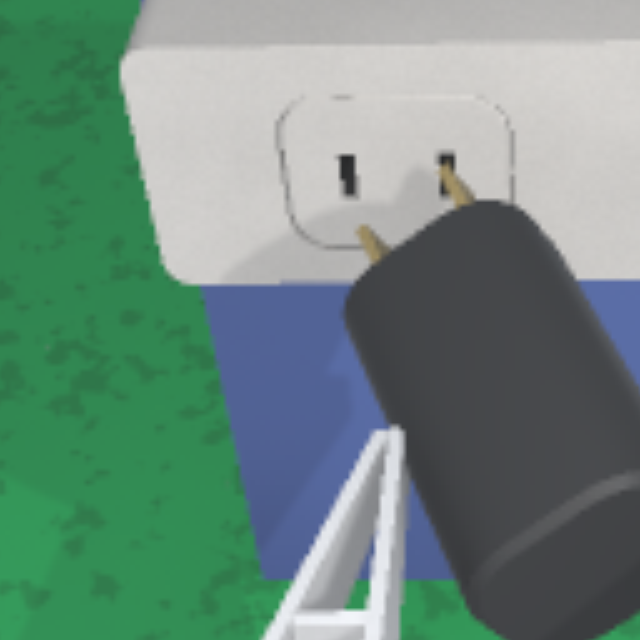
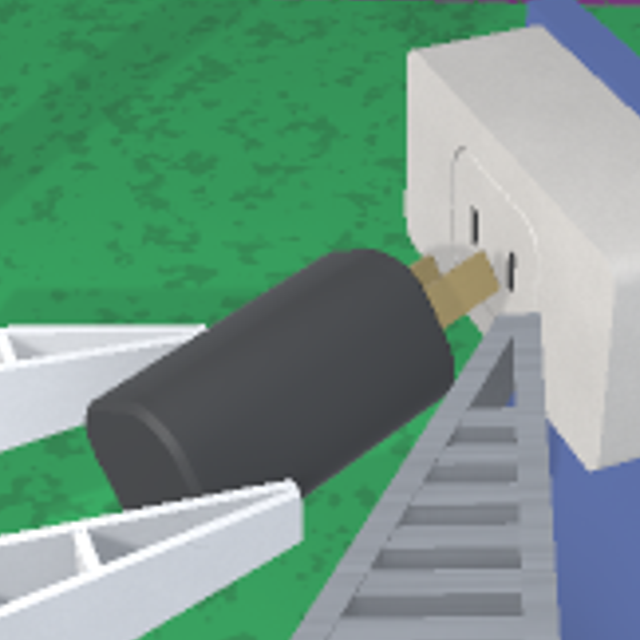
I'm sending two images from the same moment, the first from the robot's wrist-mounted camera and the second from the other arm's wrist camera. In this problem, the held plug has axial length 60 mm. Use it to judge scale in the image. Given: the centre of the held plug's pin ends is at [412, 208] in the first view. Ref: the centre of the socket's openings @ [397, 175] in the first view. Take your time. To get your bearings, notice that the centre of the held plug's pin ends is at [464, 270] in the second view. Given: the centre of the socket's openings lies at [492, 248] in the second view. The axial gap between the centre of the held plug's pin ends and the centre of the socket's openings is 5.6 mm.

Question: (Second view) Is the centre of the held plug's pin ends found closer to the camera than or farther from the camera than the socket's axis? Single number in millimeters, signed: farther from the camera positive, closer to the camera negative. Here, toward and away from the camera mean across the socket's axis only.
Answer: -1.1
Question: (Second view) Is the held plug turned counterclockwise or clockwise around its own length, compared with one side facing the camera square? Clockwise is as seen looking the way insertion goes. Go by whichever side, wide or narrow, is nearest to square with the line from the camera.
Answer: Clockwise
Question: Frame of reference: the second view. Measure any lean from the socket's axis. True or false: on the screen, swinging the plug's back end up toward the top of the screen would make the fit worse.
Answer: False
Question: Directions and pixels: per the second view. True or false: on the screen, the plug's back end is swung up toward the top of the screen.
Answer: False
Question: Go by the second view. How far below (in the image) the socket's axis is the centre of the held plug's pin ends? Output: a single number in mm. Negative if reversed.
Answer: 2.2
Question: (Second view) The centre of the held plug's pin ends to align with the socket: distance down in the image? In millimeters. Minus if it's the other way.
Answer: -2.2
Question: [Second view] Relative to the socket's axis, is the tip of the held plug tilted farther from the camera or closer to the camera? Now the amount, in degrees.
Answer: 15° farther
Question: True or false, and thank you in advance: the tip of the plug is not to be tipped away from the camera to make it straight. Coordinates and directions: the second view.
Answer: True
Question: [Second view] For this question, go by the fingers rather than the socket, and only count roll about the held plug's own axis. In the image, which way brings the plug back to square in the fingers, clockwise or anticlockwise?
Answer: clockwise
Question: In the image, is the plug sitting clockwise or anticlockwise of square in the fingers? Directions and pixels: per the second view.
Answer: anticlockwise
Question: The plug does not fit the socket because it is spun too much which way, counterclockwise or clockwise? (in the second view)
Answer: counterclockwise
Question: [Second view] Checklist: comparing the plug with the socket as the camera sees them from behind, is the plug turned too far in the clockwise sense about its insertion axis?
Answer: No
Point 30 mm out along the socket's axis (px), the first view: [380, 329]
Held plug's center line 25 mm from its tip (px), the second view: [342, 352]
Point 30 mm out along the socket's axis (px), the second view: [306, 294]
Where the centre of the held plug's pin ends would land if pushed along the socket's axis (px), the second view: [498, 262]
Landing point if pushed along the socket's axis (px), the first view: [415, 182]
